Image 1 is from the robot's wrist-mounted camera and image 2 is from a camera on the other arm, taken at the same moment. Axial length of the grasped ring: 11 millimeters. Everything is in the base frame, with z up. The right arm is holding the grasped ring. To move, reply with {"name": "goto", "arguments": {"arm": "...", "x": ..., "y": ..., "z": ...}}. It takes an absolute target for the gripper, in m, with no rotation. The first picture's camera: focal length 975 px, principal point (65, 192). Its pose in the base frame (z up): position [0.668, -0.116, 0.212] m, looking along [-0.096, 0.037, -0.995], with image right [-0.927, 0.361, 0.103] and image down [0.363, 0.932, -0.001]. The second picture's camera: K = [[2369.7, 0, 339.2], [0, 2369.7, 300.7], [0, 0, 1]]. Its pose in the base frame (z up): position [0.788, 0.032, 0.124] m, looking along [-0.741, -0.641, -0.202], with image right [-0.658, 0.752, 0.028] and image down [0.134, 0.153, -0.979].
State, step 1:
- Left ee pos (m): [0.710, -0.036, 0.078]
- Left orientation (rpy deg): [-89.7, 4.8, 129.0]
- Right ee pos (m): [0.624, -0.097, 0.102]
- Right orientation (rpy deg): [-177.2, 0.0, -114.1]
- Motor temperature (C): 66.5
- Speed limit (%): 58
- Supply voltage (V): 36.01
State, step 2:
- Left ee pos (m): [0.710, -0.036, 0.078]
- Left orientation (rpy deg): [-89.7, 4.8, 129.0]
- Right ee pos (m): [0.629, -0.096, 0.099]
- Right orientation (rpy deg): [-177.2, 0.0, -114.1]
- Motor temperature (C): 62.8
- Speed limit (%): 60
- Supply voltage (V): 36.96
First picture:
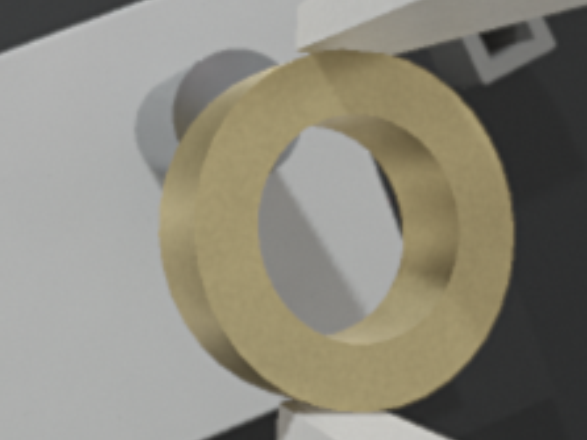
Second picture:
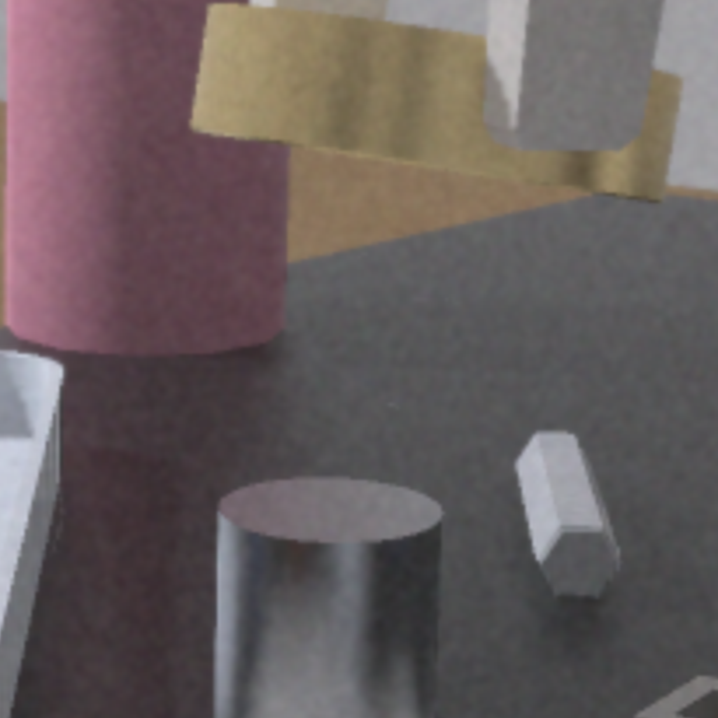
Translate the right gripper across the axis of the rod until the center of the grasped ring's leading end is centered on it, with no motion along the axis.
{"name": "goto", "arguments": {"arm": "right", "x": 0.622, "y": -0.112, "z": 0.099}}

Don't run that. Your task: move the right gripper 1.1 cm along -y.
{"name": "goto", "arguments": {"arm": "right", "x": 0.629, "y": -0.107, "z": 0.099}}
